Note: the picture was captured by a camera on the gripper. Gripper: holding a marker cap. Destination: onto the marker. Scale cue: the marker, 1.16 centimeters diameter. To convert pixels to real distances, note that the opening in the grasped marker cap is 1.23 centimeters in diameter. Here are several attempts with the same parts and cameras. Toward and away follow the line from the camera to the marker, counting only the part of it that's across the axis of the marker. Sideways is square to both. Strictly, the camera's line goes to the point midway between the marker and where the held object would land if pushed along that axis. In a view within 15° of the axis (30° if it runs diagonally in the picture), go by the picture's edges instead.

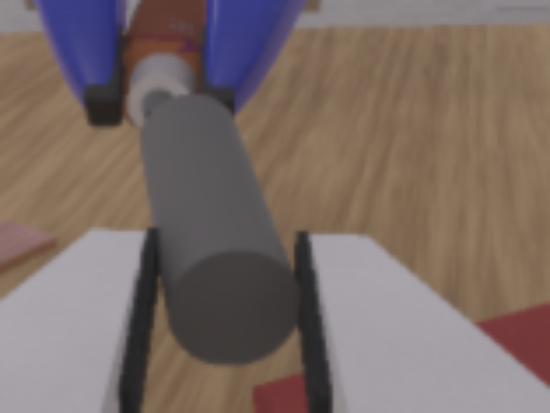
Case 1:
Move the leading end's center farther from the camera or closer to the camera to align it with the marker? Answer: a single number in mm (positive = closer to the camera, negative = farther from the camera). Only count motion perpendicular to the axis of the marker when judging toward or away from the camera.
0.3

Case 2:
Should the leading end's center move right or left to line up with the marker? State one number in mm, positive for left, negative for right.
5.5

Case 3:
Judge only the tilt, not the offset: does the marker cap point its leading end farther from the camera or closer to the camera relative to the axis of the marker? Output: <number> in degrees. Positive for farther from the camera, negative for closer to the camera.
-2

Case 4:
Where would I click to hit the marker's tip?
(156, 119)

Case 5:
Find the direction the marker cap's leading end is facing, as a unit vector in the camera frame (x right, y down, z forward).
[-0.06, -0.41, 0.91]

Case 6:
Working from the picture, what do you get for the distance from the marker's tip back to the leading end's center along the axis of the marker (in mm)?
5.7 mm

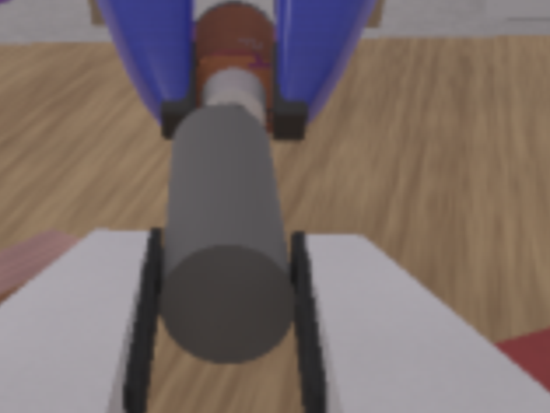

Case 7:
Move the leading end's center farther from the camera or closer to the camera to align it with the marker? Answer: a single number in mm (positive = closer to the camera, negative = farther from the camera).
-1.0

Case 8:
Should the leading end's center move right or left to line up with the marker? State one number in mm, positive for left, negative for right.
-1.9

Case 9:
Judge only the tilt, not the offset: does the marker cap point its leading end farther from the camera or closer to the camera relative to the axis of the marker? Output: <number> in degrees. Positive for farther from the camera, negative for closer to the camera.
-1

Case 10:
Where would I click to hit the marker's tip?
(233, 132)

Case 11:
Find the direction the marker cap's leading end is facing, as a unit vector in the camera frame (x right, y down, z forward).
[0.06, -0.36, 0.93]

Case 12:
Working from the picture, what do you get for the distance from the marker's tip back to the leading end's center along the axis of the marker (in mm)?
11.2 mm

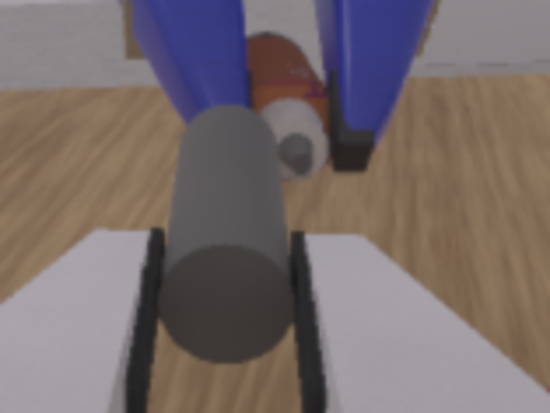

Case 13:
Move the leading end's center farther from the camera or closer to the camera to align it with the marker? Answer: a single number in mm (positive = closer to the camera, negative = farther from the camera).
-6.2

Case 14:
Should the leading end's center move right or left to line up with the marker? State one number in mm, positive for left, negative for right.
-9.9

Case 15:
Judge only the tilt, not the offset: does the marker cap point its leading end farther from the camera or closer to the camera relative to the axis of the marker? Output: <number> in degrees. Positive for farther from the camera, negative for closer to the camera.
-2

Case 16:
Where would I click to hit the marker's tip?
(301, 164)

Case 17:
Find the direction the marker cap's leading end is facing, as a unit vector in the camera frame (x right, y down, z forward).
[0.09, -0.36, 0.93]

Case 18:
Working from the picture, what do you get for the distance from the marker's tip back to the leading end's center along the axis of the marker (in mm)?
1.7 mm

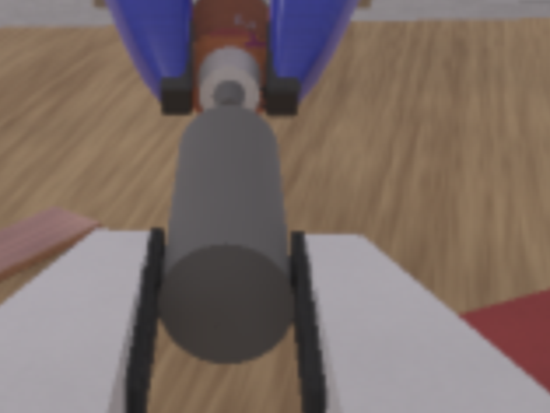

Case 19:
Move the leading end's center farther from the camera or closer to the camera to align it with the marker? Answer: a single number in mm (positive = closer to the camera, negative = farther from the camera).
0.0

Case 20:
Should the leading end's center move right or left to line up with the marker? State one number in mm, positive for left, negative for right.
0.0

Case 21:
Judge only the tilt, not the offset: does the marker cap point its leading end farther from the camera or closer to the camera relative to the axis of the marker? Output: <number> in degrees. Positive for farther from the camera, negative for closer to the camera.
0

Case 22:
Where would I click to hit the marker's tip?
(229, 108)

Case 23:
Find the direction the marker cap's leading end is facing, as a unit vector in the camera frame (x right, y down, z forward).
[0.09, -0.36, 0.93]

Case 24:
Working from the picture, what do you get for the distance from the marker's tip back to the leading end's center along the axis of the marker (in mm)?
20.5 mm

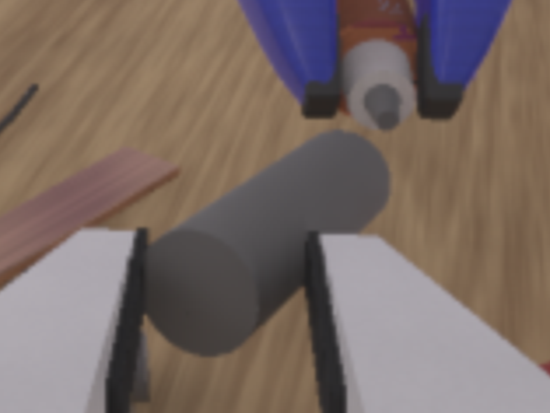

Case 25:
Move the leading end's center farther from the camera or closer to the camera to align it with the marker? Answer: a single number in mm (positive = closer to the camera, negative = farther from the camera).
3.0

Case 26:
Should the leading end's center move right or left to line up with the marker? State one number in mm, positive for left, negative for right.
-8.3

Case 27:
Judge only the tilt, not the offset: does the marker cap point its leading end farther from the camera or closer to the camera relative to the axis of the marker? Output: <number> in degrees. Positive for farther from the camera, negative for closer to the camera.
19

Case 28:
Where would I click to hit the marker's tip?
(387, 121)

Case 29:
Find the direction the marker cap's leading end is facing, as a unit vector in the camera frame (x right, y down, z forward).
[0.50, -0.25, 0.83]

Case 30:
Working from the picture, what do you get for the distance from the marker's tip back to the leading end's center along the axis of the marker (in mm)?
9.2 mm

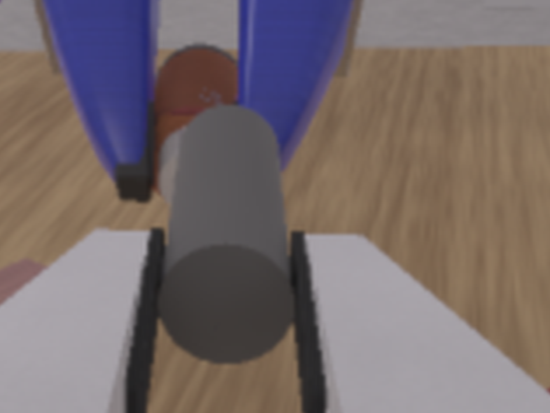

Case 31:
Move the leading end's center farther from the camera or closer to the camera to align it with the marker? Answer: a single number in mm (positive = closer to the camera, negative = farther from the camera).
-8.8

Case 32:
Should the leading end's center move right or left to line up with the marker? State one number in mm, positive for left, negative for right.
5.5

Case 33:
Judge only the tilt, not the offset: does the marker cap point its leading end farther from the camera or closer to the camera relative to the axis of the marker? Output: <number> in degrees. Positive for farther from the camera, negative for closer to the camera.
0

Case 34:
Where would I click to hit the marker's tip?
(189, 200)

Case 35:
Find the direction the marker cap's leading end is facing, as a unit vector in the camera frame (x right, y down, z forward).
[0.09, -0.36, 0.93]

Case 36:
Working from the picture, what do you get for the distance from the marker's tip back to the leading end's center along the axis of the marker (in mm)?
0.5 mm

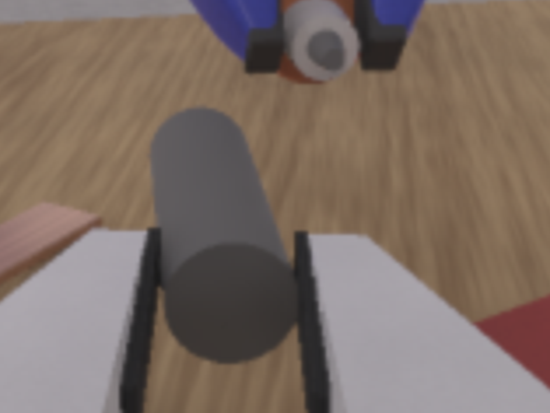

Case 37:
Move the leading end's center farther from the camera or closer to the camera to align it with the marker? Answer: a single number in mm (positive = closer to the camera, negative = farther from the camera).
4.1

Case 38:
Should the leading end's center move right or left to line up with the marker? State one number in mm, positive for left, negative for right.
-24.2

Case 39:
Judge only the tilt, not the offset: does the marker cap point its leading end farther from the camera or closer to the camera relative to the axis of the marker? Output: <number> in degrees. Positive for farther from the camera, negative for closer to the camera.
0

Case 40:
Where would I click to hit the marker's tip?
(334, 60)

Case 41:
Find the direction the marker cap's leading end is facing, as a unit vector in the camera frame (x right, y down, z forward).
[-0.02, -0.35, 0.94]

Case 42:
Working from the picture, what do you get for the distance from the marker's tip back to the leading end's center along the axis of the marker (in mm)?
2.4 mm
